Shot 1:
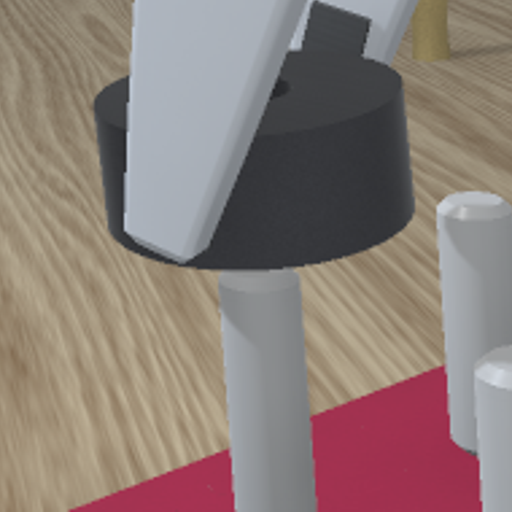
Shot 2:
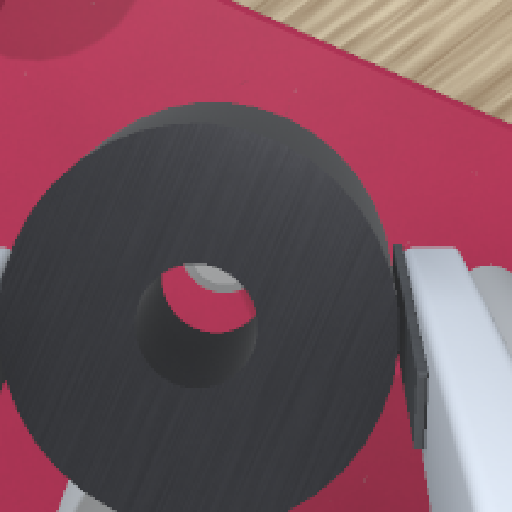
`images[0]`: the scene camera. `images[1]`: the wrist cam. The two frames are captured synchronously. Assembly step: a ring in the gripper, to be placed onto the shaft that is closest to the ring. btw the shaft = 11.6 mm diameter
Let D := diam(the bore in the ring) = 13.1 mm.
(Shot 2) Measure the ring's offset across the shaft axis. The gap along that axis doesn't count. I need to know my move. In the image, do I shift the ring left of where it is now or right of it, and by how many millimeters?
Right of it, 1 mm
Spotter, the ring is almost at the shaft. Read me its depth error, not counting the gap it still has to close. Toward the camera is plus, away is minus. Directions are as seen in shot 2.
-1 mm
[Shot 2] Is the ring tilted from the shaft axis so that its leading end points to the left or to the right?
right
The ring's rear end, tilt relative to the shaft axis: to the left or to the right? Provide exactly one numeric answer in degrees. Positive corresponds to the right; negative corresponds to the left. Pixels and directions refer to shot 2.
-4
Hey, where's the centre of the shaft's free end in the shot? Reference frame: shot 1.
(258, 267)
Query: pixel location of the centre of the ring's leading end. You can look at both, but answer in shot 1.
(258, 212)
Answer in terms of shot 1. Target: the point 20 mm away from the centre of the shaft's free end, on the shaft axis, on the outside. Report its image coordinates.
(247, 130)
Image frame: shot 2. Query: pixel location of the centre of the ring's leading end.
(215, 278)
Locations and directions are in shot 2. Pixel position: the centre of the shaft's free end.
(224, 251)
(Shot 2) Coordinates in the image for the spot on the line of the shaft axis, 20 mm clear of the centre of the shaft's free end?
(217, 299)
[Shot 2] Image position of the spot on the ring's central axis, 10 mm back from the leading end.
(205, 303)
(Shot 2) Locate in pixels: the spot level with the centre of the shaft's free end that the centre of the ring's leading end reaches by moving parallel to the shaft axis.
(218, 259)
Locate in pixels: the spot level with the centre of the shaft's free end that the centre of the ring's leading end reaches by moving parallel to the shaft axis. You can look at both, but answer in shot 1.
(262, 270)
